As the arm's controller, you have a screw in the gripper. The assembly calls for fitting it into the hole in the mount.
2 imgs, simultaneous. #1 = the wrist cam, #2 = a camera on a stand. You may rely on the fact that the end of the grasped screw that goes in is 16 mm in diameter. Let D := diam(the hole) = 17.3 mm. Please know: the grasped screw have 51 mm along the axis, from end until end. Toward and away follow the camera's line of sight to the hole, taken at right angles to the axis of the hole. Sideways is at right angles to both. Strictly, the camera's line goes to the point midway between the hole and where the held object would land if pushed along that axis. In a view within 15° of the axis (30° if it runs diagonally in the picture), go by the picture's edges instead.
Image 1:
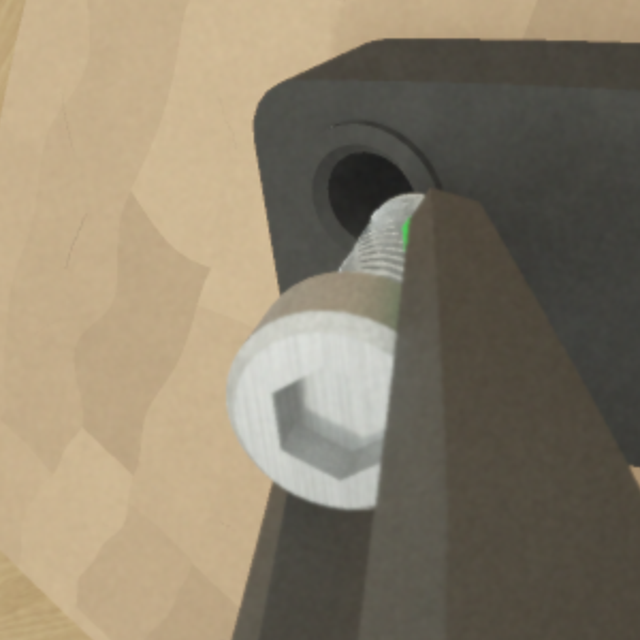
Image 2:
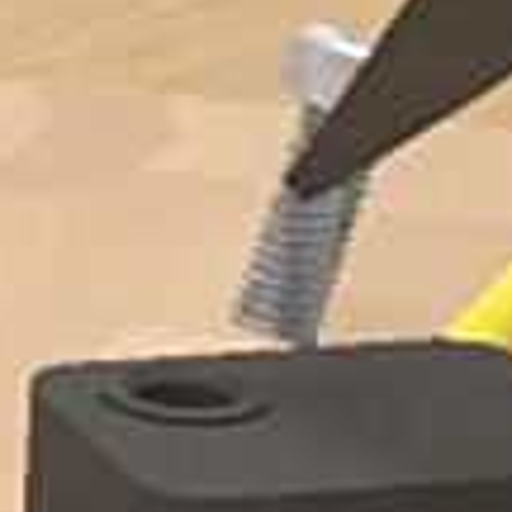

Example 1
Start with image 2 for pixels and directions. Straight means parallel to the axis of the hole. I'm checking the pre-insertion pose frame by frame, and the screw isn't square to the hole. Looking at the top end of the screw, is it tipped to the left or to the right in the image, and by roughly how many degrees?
To the right, about 14°
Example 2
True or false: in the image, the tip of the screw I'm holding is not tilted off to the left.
False
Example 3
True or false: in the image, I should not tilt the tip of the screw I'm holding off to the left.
True
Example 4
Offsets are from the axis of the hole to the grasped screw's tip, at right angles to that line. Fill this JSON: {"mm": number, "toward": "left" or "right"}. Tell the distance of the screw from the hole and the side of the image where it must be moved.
{"mm": 13.5, "toward": "left"}
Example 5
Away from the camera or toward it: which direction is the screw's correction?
Toward the camera.
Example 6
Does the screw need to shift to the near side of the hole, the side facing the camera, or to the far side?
near
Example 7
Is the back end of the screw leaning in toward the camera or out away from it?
away
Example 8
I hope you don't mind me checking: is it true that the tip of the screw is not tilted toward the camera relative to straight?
No
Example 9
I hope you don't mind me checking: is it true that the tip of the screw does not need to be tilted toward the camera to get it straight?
Yes
